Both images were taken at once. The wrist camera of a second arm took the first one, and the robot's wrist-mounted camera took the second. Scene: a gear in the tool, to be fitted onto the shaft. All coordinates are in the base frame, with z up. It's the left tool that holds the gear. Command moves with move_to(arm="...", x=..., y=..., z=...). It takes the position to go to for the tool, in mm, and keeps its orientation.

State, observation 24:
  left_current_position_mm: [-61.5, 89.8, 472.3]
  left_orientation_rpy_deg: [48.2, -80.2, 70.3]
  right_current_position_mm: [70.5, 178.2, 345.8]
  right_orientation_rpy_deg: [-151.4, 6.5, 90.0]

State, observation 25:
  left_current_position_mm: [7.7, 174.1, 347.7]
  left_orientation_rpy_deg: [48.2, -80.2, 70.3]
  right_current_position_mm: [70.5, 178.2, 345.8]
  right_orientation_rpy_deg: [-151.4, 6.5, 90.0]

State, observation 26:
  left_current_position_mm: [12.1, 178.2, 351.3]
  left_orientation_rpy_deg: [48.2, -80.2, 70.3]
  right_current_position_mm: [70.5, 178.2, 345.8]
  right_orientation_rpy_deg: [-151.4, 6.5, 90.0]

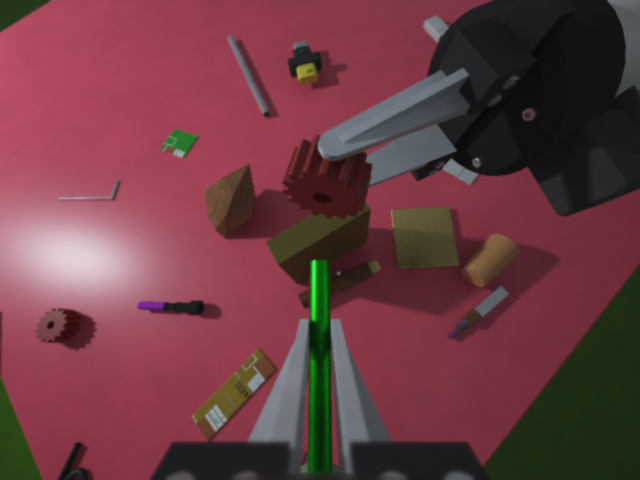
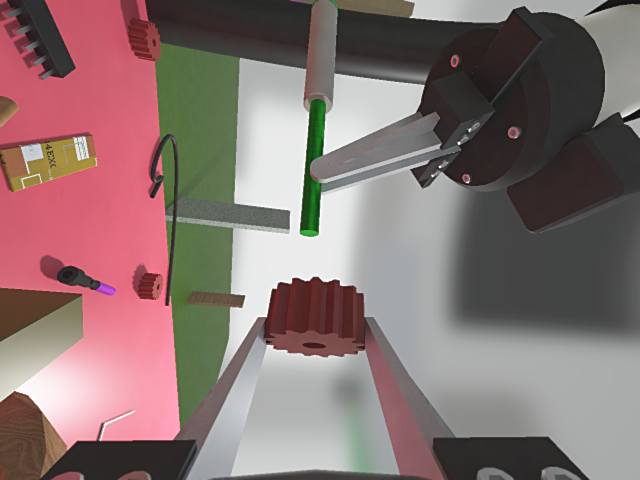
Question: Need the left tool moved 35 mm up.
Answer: move_to(arm="left", x=12.1, y=178.2, z=386.3)
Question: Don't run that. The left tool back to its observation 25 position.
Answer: move_to(arm="left", x=7.7, y=174.1, z=347.7)
